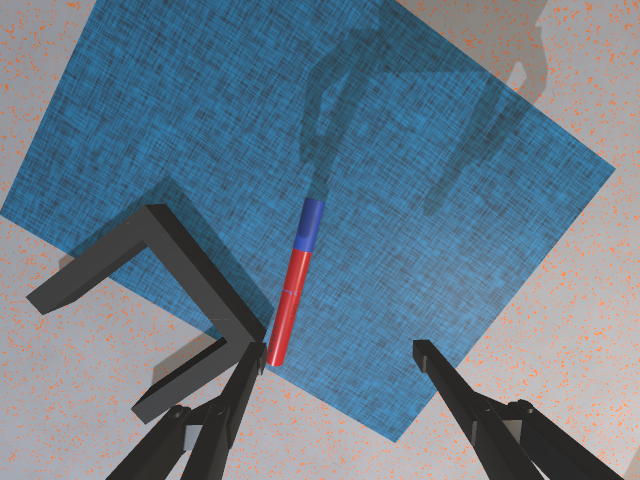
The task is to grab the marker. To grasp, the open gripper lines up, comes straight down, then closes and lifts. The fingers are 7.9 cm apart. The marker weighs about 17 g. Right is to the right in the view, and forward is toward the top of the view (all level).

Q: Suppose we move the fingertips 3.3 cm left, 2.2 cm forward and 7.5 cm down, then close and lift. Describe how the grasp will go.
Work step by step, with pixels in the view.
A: Open fingertips: (244, 272) and (341, 271)
Their height above the table: 0.6 cm
Way in: clear.
The fingers overlap it by 1.0 cm from their tips.
Width at the pads: 1.7 cm
Once gripped, the pads press on it about 5° from head-on.
Weight: about 17 g
Center of mass: (293, 283), 1.0 cm horizontally from the middle of where it's gripped
The pads can hold that.
Answer: It's held firmly, and lifts cleanly.
